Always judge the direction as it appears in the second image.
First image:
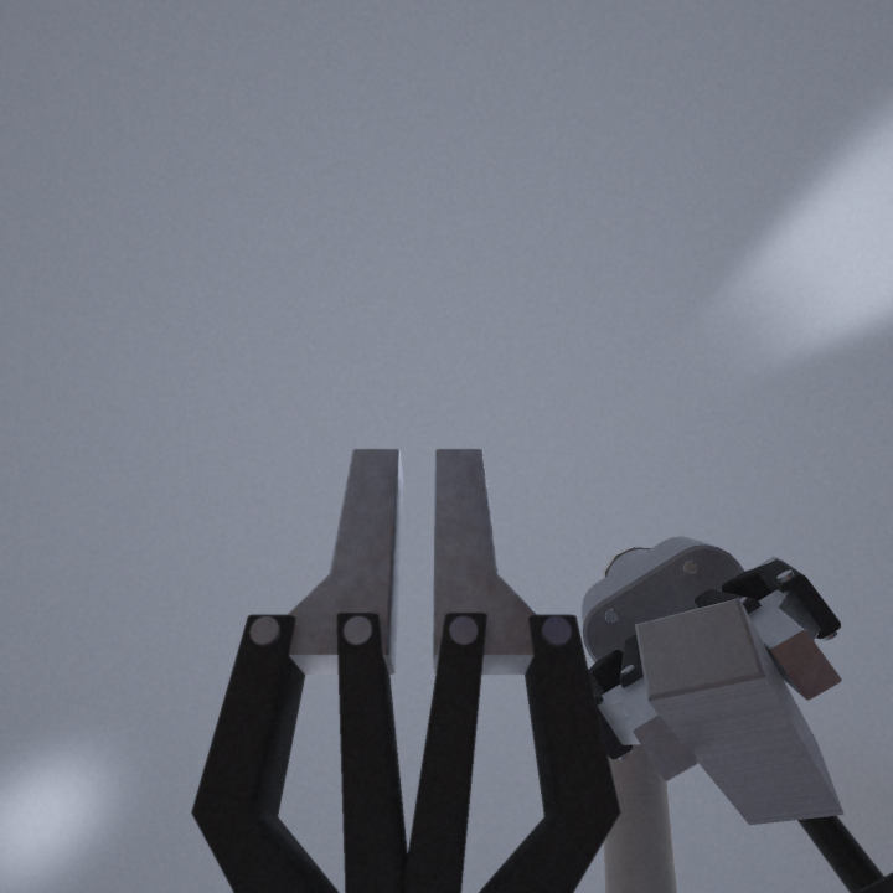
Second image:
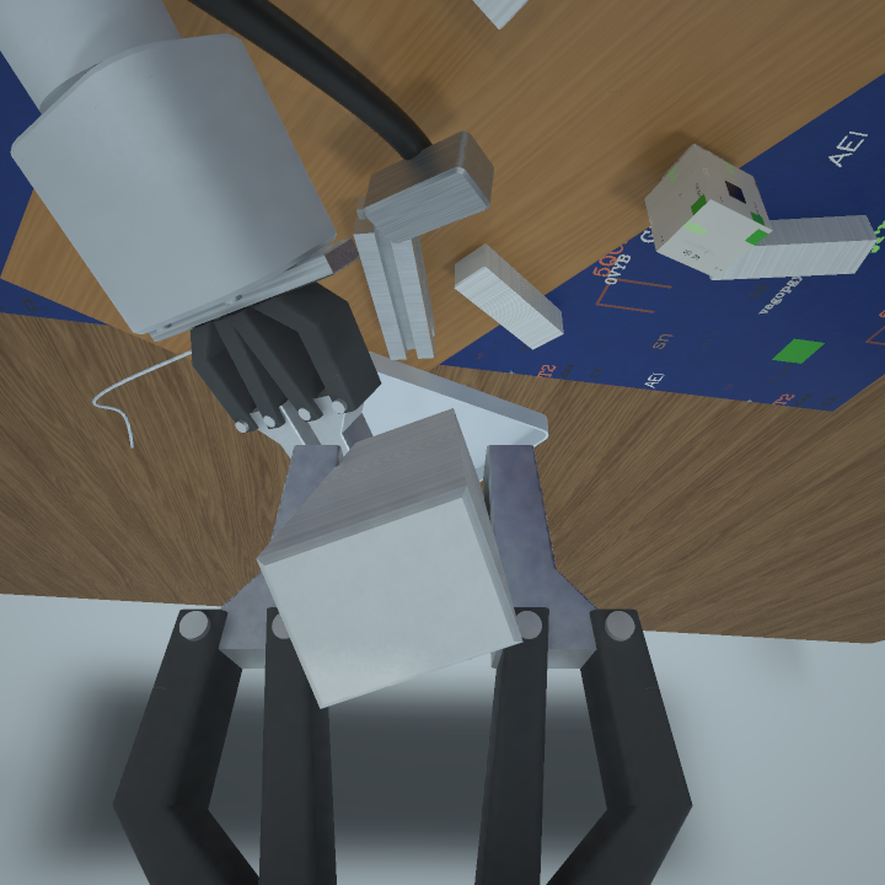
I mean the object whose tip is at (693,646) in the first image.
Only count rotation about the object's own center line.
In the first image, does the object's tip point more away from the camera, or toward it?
toward
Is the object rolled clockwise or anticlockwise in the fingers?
anticlockwise
